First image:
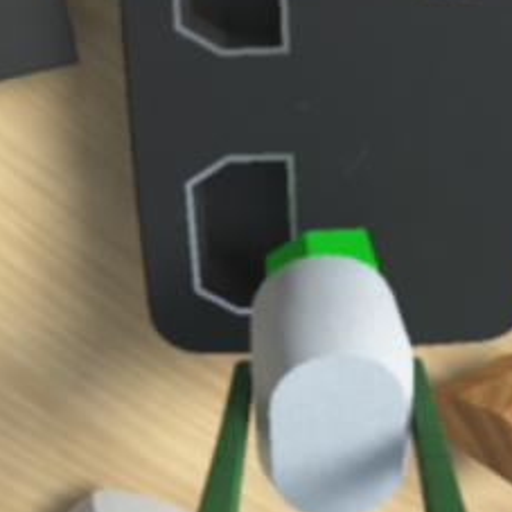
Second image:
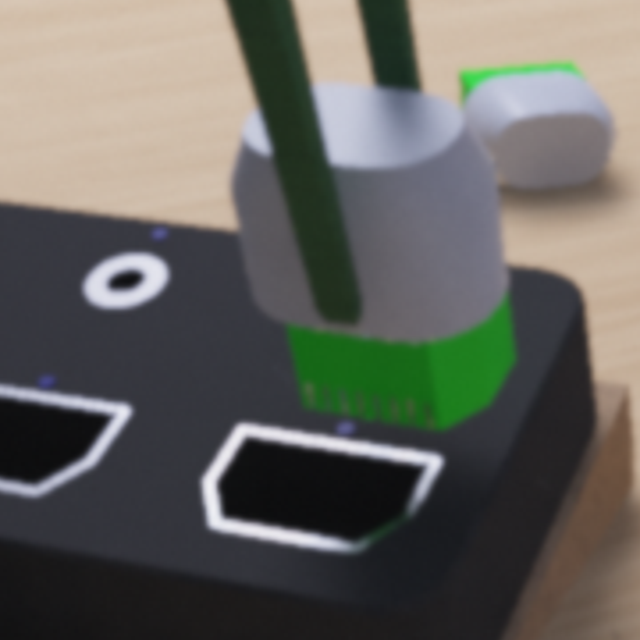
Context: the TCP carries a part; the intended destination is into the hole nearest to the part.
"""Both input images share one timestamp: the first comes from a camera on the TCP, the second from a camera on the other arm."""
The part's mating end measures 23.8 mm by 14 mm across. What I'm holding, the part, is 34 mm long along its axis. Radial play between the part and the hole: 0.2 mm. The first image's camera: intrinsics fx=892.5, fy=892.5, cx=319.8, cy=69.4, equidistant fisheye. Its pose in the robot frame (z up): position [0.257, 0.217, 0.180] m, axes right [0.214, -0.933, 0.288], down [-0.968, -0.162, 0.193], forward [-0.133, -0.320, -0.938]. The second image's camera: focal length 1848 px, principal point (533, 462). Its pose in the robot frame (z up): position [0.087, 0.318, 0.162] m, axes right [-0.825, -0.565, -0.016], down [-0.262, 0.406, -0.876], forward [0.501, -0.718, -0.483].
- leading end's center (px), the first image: (316, 306)
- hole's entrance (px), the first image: (243, 237)
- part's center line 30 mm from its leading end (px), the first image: (335, 423)
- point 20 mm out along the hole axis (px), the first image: (234, 296)
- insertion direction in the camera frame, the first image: [-0.02, -0.21, 0.98]
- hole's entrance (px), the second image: (312, 489)
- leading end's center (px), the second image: (396, 382)
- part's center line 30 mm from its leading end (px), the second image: (357, 154)
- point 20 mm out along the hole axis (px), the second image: (277, 356)
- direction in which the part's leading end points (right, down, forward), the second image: [0.08, 0.76, 0.65]
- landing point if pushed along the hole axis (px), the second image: (407, 437)
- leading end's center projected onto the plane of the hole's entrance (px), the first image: (315, 280)

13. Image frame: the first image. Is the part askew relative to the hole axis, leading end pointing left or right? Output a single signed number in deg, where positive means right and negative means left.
-3

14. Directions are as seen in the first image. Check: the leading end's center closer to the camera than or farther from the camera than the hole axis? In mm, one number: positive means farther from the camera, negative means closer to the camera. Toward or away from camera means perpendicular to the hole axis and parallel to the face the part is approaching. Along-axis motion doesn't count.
6.7

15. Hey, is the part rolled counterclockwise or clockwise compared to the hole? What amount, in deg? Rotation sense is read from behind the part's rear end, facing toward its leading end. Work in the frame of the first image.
clockwise, 1°

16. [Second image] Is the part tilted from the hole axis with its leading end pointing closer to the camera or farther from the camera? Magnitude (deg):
closer, 3°

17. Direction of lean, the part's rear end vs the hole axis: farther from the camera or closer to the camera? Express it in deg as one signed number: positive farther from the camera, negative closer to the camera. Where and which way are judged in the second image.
3

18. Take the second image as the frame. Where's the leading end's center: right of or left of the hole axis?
right
